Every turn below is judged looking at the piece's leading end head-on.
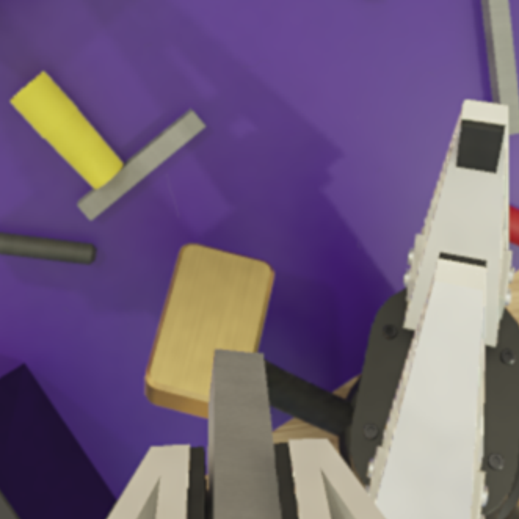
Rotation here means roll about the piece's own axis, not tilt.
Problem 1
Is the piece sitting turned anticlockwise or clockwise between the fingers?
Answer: Anticlockwise
